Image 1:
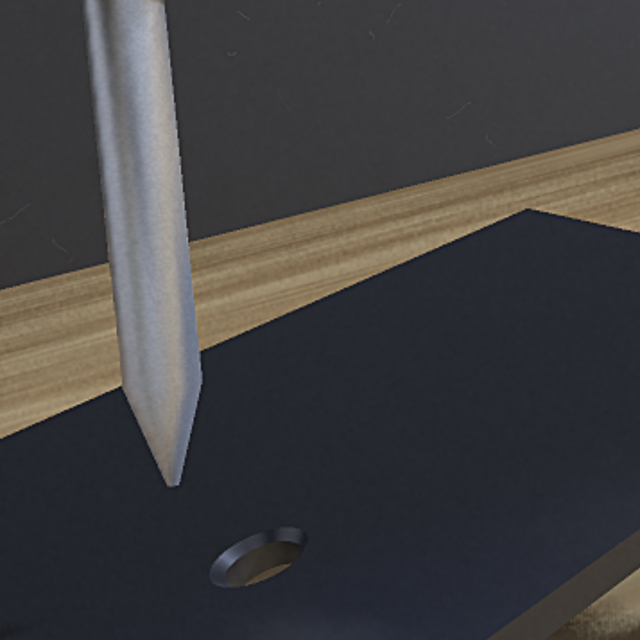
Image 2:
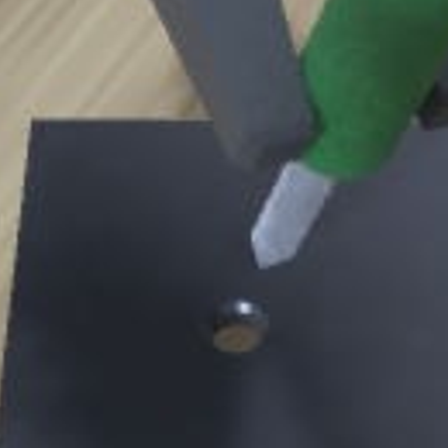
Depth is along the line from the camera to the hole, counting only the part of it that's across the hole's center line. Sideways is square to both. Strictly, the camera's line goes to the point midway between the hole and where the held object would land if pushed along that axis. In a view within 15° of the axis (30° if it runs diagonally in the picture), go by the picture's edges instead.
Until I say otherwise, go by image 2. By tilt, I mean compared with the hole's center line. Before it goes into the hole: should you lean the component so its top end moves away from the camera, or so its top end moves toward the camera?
away
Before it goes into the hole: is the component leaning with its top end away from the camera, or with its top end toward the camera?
toward
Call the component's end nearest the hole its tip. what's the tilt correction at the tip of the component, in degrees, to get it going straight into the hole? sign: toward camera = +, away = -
+20.8°
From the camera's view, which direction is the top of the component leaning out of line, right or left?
Right
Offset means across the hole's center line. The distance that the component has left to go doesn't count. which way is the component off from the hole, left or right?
right
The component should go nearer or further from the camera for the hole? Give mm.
Nearer, 2.6 mm.
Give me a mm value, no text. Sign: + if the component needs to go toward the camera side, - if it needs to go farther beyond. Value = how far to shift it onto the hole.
2.6
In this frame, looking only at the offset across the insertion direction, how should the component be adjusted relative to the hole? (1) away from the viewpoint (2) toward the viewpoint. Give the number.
2
